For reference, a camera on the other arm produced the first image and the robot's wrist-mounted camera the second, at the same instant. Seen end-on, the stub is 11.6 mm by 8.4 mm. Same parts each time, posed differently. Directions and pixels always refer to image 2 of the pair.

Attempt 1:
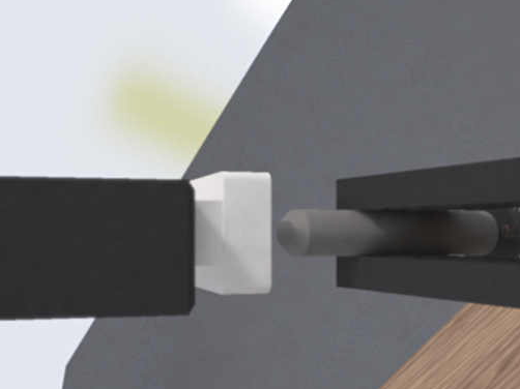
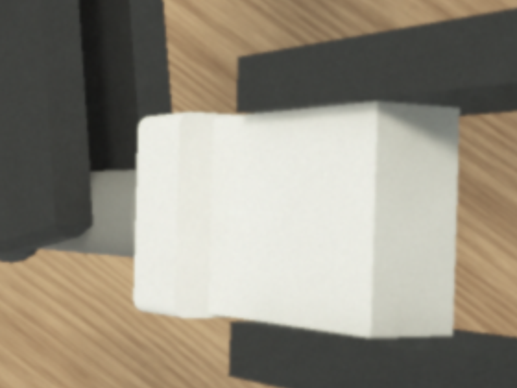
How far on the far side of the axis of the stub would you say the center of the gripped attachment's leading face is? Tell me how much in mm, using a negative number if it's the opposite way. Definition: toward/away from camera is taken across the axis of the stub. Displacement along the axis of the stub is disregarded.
0
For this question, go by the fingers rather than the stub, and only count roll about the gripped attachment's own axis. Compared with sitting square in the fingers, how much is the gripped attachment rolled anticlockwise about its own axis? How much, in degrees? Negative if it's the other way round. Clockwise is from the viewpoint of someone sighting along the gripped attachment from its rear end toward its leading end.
0
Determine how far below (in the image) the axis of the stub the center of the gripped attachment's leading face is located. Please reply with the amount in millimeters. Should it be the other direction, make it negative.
0
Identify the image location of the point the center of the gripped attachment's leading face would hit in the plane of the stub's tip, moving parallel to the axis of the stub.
(168, 214)
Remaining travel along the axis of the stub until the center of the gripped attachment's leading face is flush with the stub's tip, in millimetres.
7 mm

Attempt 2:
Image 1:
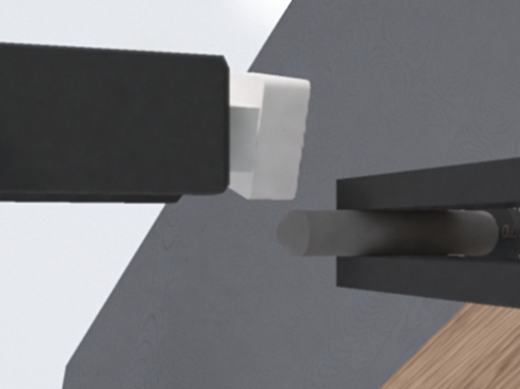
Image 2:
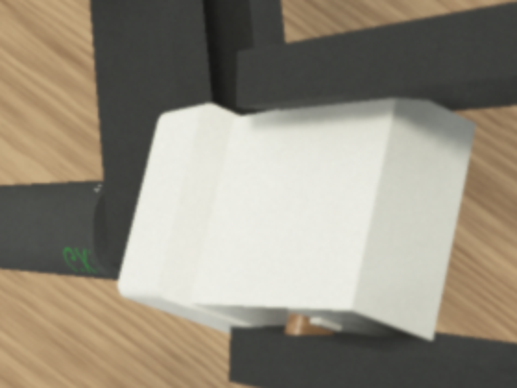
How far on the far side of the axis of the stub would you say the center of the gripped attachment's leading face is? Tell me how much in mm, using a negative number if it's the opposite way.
-18
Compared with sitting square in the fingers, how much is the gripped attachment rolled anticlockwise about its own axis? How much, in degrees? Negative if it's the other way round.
-17
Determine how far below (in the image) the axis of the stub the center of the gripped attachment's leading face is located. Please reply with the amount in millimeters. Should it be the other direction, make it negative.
-1
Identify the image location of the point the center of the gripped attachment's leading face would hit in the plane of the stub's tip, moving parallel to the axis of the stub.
(191, 226)
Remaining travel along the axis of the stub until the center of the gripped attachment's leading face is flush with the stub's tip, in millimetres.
2 mm

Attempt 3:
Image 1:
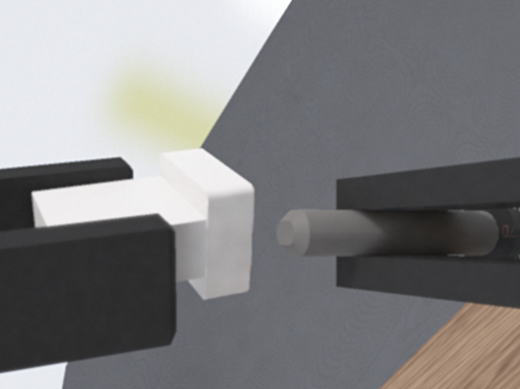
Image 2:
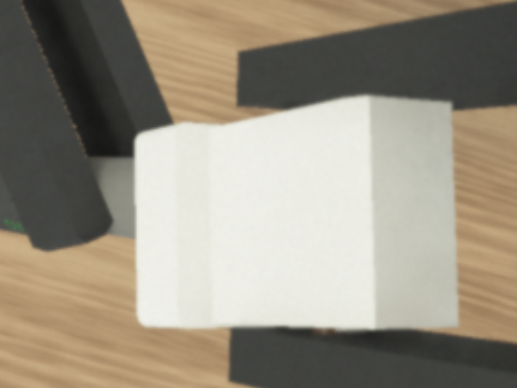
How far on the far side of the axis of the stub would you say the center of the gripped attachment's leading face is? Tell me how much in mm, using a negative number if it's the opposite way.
-2
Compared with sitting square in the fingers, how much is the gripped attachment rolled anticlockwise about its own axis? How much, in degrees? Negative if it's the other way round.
0
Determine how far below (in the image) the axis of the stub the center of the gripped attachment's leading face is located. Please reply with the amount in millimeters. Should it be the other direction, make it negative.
+3
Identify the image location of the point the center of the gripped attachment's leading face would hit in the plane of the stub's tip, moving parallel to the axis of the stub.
(160, 224)
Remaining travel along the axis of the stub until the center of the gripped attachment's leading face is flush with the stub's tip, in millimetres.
11 mm

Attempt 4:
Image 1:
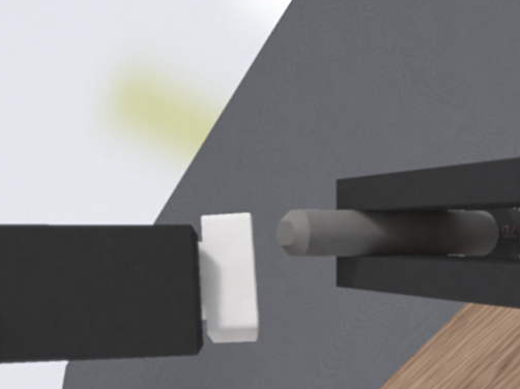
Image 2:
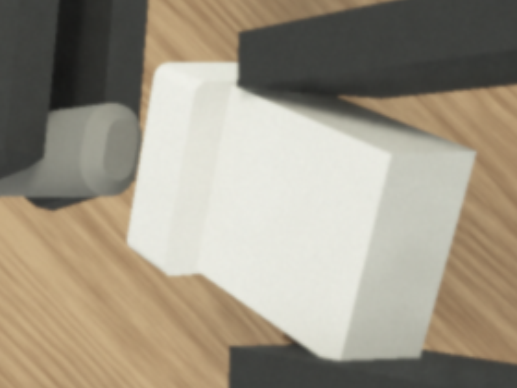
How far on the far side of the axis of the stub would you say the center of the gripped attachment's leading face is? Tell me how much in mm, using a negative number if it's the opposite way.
+8
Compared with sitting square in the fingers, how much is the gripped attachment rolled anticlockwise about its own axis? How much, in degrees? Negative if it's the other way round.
+4
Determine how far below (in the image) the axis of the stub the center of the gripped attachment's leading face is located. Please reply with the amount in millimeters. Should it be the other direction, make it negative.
+1
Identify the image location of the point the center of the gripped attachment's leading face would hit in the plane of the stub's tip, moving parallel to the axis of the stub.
(178, 157)
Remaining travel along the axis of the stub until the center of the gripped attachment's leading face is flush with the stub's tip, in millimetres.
6 mm
